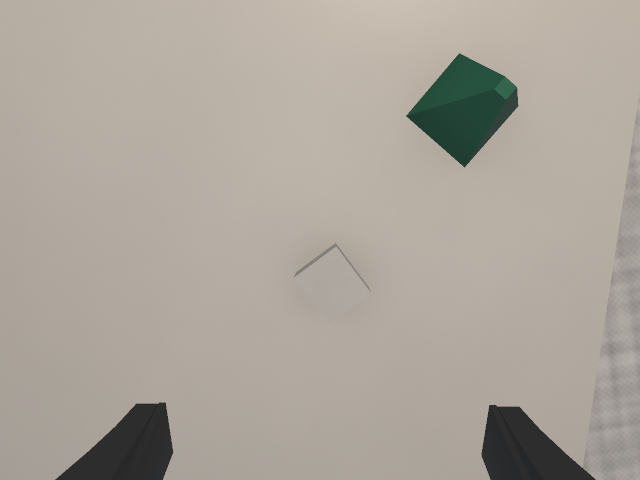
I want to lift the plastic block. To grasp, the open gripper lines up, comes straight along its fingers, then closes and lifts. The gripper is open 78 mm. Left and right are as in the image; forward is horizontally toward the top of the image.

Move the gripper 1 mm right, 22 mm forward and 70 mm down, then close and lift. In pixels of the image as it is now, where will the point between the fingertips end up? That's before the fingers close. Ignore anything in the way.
(329, 282)

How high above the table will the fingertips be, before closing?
9 mm

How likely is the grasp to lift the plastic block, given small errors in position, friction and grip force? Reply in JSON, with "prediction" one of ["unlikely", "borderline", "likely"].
{"prediction": "borderline"}

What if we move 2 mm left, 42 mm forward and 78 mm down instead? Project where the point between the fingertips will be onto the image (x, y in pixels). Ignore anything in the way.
(322, 229)

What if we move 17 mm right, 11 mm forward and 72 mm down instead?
(370, 308)
